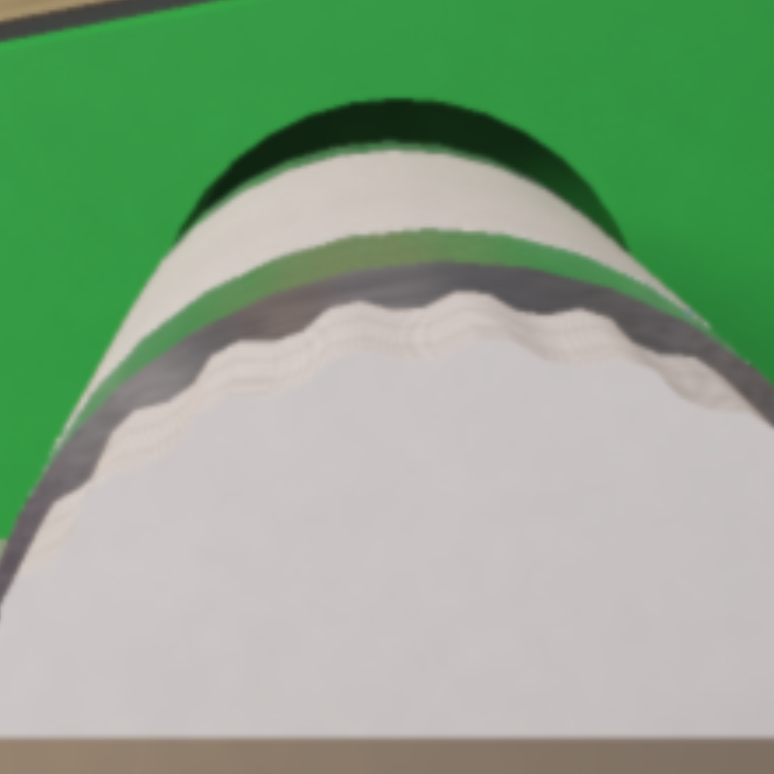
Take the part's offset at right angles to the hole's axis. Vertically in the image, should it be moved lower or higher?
Higher
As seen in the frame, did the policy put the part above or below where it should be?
Below
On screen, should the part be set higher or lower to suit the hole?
higher
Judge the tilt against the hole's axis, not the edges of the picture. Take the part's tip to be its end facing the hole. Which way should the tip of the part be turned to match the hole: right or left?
Right
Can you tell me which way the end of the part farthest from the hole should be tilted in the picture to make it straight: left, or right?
Left
